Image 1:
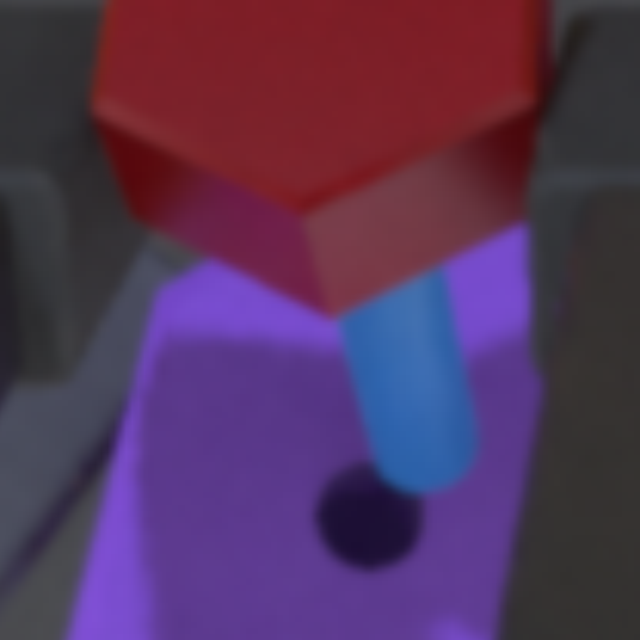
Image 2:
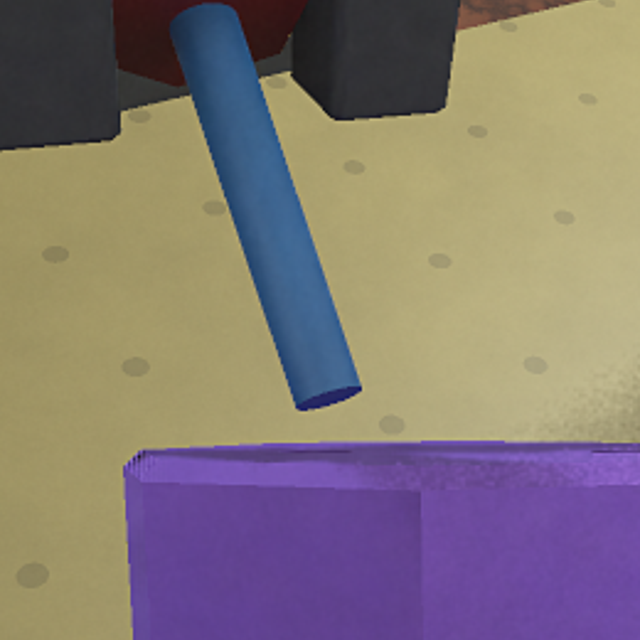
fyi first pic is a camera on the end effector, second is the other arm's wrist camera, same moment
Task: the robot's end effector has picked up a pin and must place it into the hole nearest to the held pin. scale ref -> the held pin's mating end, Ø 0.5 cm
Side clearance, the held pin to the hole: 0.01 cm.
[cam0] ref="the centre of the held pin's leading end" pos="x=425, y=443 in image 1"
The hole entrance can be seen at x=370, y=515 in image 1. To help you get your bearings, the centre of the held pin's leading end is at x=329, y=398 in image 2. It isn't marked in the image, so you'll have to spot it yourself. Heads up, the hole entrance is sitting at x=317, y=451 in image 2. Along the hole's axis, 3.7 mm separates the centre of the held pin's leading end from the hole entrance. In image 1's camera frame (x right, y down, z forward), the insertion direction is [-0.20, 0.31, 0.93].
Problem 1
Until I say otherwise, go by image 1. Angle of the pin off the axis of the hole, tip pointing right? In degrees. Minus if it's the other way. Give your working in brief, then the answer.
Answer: Tip at x=425, y=443
30 mm back along its center line: x=344, y=96
If it were straight, that would be at x=493, y=316
The difference has a component of 154.4 px left
At about 26.77 px/mm, that's 154.4 / 26.77 = 5.8 mm
Its rear end leans asin(5.8 / 30) = 11° that way, so its tip points right
Final answer: 11
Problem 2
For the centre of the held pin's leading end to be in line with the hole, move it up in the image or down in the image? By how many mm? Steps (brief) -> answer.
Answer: Tip at x=425, y=443, hole at x=370, y=515
Gap along the axis ≈ 3.7 mm
Pushed straight in, it lands at x=419, y=455
Its miss has a component of 61.4 px up in the image
Scale that way ≈ 20.87 px/mm
Offset = 61.4 / 20.87 = 2.9 mm
Final answer: down, 2.9 mm
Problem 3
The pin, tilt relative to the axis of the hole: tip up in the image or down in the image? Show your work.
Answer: Tip at x=425, y=443
30 mm back along its center line: x=344, y=96
If it were straight, that would be at x=493, y=316
The difference has a component of 224.2 px up in the image
At about 25.92 px/mm, that's 224.2 / 25.92 = 8.6 mm
Its rear end leans asin(8.6 / 30) = 17° that way, so its tip points down in the image
Final answer: down
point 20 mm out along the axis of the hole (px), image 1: x=401, y=451
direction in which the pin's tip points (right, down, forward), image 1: [0.00, 0.57, 0.82]
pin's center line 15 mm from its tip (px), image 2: x=263, y=201
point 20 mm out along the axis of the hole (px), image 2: x=309, y=149
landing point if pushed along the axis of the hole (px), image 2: x=330, y=449
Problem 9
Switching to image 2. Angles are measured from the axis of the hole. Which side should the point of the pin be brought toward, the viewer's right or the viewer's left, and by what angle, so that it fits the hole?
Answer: The viewer's left, 17°
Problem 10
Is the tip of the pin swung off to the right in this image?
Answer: Yes.
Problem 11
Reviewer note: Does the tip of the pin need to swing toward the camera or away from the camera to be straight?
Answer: The tip needs to swing 12° away from the camera.
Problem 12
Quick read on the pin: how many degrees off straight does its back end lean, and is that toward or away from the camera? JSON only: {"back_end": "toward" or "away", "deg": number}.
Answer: {"back_end": "away", "deg": 12}
